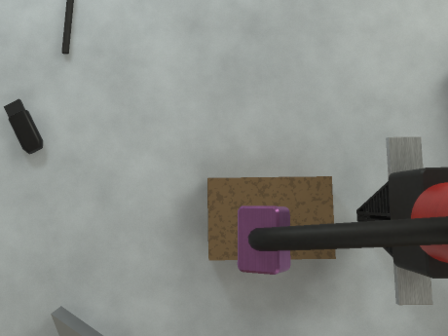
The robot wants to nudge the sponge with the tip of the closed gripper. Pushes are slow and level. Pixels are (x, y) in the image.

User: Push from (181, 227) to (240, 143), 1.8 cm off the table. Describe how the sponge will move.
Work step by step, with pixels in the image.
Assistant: In the image, it goes mostly up.
The center of mass is at (268, 217).
The push's line passes left of the center of mass.
Pushing up, left of the center of mass, turns it clockwise.
Answer: It slides, and turns clockwise by about 30° (seen from above).
